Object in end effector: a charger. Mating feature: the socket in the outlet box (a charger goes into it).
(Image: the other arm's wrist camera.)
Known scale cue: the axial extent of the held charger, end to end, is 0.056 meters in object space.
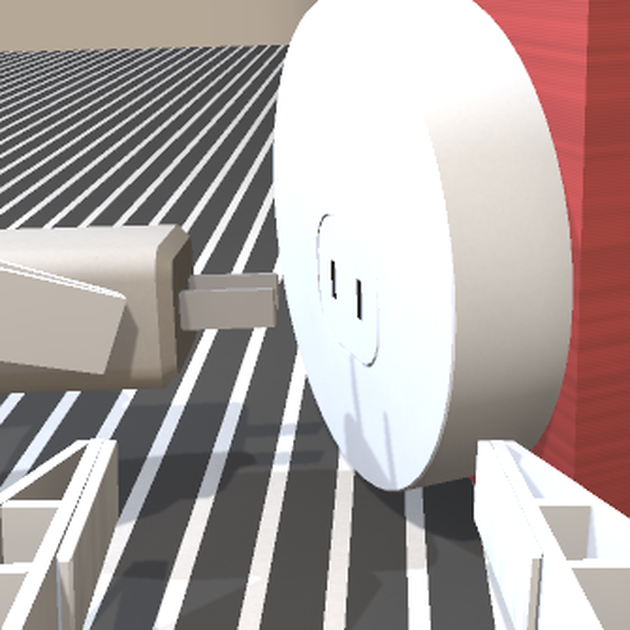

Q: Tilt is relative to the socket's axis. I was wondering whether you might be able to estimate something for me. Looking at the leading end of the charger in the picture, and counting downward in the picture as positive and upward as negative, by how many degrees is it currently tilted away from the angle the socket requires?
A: +7°

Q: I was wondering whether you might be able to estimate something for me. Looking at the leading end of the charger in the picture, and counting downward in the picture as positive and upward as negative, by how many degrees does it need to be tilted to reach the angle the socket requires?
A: -7°

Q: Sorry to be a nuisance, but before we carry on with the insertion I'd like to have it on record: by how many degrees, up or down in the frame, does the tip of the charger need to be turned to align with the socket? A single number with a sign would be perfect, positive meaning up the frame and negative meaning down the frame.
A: +7°

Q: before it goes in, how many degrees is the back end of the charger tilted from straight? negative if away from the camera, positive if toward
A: -18°

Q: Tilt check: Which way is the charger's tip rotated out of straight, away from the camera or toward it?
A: The tip is rotated 18° toward the camera.
